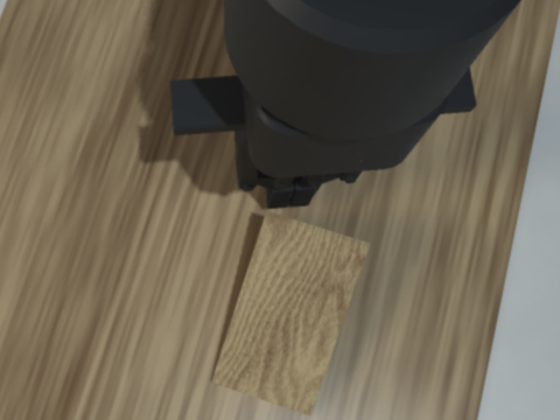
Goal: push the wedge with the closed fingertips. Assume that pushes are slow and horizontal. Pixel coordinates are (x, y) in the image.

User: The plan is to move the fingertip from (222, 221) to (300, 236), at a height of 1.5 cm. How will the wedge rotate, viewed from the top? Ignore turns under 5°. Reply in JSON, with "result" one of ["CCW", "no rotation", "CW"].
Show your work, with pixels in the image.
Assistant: In the image, it goes mostly right.
The center of mass is at (294, 294).
The push's line passes above the center of mass.
Pushing right, above the center of mass, turns it clockwise.
Answer: {"result": "CW"}
